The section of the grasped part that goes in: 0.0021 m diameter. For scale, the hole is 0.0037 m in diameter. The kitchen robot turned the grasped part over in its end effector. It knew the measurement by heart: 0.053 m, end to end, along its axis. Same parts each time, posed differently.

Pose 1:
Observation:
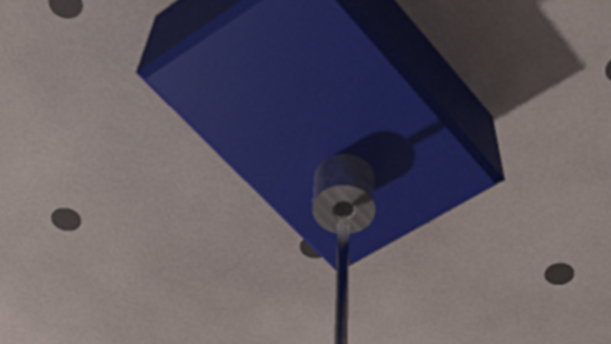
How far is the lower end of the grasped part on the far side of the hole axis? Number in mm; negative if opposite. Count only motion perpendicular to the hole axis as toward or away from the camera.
0.0
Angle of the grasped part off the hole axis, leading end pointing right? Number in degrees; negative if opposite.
0
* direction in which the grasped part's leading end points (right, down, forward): [0.03, -0.47, 0.88]
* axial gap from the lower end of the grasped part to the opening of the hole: 1.0 mm

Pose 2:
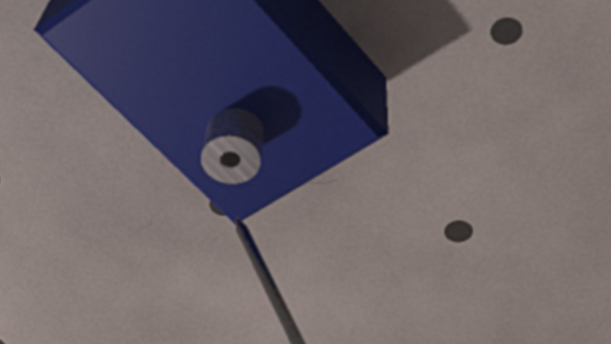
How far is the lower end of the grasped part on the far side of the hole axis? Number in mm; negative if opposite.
-0.8
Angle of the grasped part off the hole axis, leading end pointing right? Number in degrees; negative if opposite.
-25
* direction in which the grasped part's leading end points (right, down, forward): [-0.39, -0.47, 0.79]
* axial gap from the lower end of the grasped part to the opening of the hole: 15.5 mm

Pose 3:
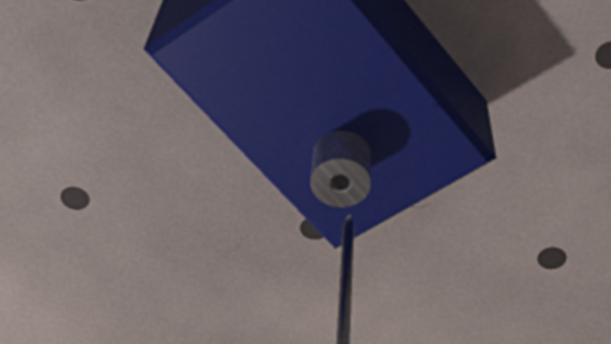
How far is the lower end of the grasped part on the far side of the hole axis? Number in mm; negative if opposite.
-0.5
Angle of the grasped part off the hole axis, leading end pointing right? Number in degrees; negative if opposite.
0
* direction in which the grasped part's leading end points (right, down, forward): [0.05, -0.47, 0.88]
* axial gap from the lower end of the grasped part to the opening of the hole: 9.1 mm

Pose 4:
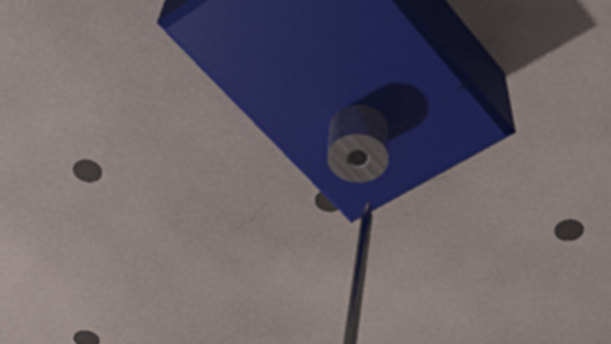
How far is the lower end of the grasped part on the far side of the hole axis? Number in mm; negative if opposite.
+1.6
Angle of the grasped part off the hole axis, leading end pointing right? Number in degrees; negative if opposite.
+5
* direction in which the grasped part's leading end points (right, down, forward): [0.13, -0.55, 0.82]
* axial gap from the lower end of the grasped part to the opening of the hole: 9.6 mm

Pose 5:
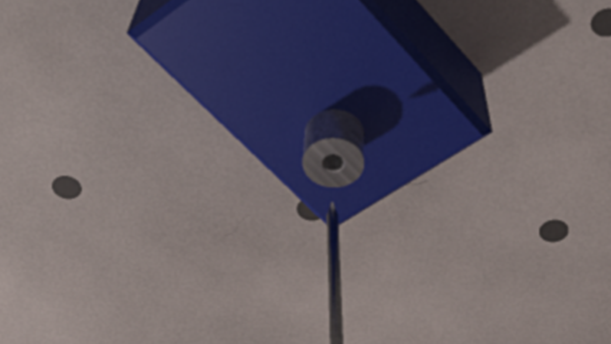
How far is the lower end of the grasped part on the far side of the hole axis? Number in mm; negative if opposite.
+2.2
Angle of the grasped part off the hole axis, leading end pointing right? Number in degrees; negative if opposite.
-3
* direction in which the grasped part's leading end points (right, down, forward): [-0.02, -0.55, 0.84]
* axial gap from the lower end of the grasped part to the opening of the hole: 7.9 mm

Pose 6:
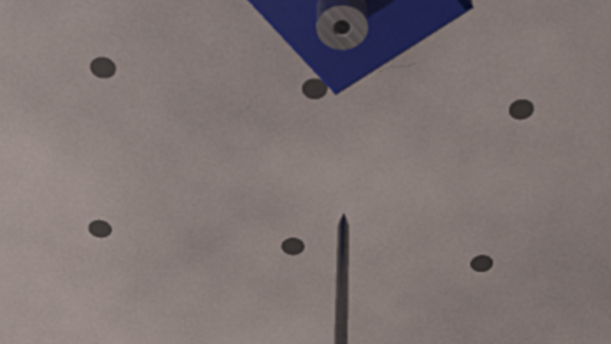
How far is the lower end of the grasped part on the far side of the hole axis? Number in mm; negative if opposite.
+6.9
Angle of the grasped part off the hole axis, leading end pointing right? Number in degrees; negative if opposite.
+2
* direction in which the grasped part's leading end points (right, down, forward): [0.03, -0.47, 0.88]
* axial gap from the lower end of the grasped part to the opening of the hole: 49.9 mm

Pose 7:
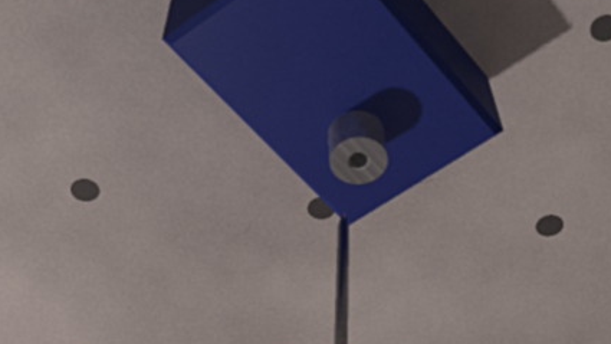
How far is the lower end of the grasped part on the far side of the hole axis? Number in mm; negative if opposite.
-1.6
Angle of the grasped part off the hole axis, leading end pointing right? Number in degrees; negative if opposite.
+3
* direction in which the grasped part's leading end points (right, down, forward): [0.03, -0.47, 0.88]
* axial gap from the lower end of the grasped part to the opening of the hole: 16.2 mm

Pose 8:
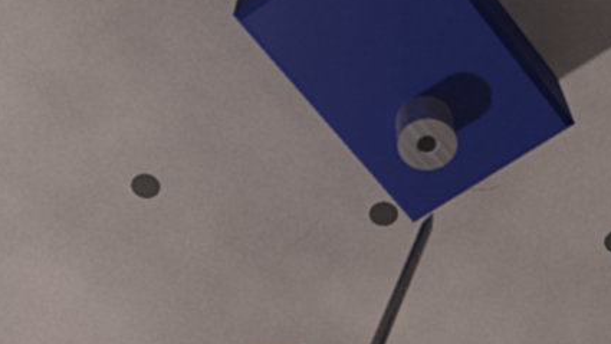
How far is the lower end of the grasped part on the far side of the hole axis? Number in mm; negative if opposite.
+2.5
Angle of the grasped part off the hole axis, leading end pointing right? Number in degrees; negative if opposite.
+22
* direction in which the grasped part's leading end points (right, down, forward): [0.37, -0.51, 0.78]
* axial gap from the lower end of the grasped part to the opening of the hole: 17.8 mm
